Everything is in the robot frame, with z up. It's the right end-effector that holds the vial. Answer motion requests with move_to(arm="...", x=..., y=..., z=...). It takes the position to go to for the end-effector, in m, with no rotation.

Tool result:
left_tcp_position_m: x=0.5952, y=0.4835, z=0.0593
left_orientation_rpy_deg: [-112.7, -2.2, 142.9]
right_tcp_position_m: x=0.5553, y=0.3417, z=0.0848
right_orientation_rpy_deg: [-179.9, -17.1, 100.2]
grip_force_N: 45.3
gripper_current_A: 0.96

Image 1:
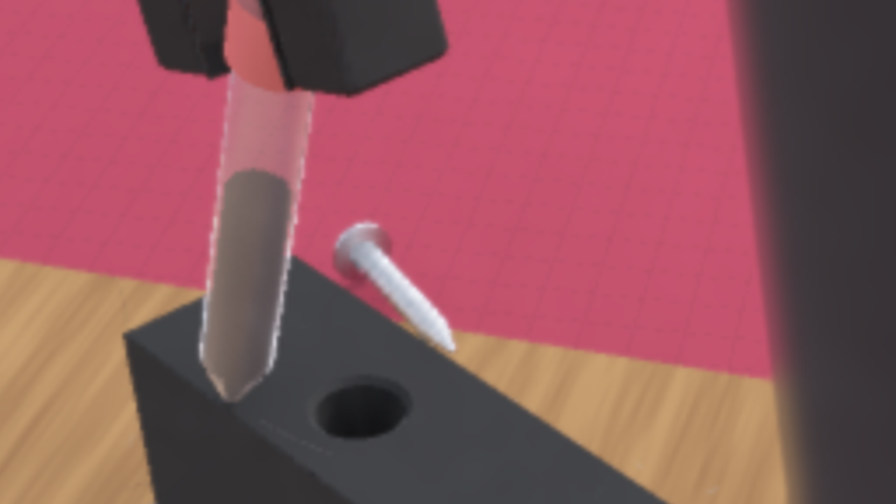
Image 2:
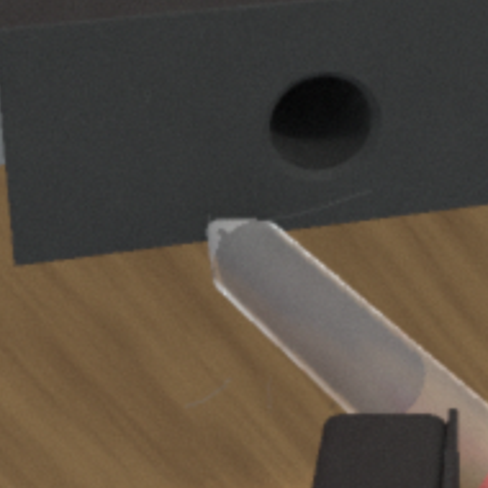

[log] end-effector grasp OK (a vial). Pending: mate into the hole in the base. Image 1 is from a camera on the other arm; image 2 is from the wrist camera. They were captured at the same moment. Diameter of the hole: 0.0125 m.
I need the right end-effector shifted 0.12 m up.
move_to(arm="right", x=0.5553, y=0.3417, z=0.2048)
